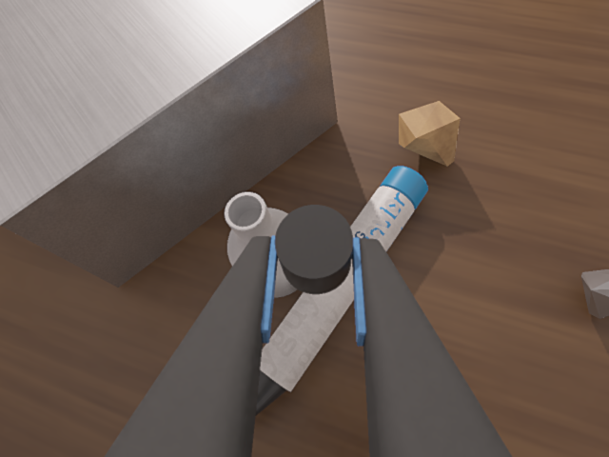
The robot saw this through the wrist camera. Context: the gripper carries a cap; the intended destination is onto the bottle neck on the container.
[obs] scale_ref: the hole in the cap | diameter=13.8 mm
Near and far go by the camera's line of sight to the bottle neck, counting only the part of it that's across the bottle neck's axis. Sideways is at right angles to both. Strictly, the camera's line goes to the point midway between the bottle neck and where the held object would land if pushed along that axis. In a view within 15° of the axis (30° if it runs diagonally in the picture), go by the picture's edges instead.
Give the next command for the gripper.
Tilt the cap's tail end 4 degrees to the left and 2 degrees away from the viewer, pivoting on its bottom. Move the cap 11.0 mm to the left and 24.8 mm away from the viewer. Then slide it straight on.
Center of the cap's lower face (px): (316, 260)
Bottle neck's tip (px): (244, 210)
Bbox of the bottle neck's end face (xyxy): [224, 191, 265, 230]
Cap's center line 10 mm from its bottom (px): (314, 247)
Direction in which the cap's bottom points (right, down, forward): [0.06, 0.38, 0.92]
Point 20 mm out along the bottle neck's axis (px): (224, 176)
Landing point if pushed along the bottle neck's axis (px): (318, 266)
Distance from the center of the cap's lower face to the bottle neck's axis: 27.1 mm
